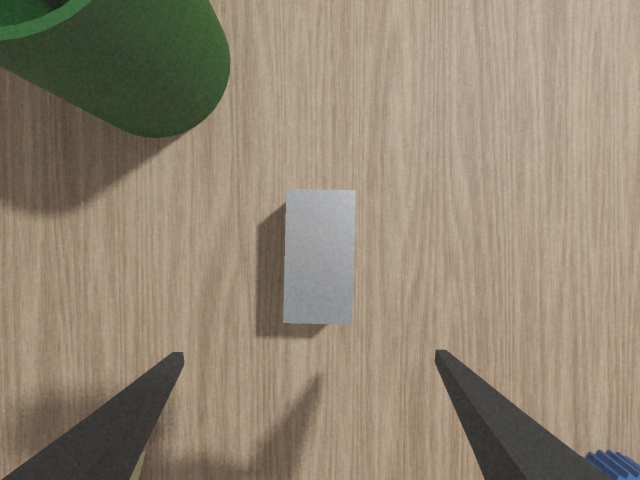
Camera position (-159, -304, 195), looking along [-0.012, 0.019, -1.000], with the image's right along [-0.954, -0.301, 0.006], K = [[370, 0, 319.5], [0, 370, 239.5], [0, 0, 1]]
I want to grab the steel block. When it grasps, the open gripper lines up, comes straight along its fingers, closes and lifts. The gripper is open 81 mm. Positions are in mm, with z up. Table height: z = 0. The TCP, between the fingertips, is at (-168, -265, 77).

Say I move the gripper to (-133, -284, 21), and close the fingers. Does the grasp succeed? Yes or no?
No

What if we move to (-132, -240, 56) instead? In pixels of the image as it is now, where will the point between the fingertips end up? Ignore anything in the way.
(200, 369)

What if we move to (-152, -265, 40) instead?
(275, 315)

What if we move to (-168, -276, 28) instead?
(318, 295)

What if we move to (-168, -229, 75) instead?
(276, 458)
